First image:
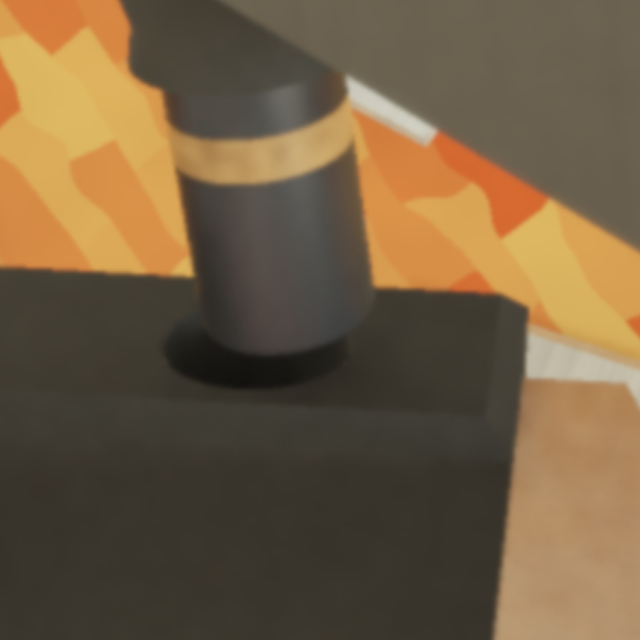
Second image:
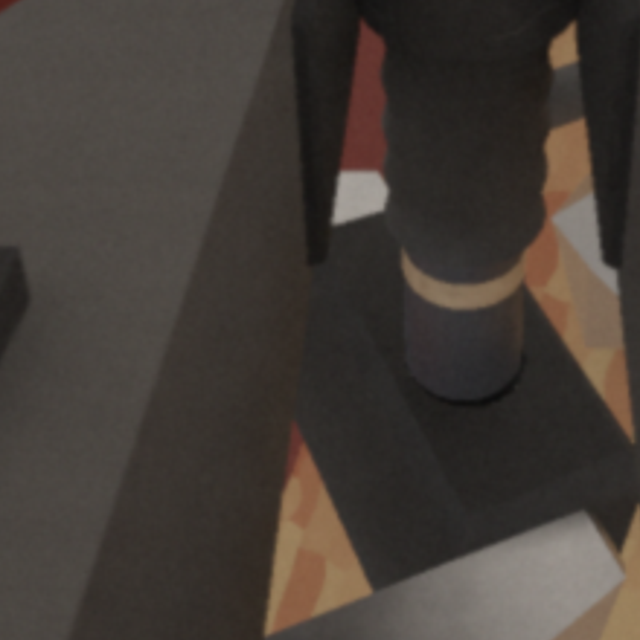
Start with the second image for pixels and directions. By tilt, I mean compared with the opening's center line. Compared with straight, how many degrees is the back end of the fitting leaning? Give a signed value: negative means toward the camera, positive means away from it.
+3.6°
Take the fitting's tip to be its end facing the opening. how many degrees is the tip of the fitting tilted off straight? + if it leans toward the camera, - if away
+3.6°
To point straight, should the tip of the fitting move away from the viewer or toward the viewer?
away
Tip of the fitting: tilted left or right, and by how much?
Right by 7.3°
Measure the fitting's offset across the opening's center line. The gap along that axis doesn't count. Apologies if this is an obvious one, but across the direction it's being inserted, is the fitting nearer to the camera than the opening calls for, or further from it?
nearer
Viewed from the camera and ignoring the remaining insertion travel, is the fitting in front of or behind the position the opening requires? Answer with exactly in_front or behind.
in_front
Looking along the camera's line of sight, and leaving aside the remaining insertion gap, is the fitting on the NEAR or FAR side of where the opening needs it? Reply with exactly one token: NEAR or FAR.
NEAR
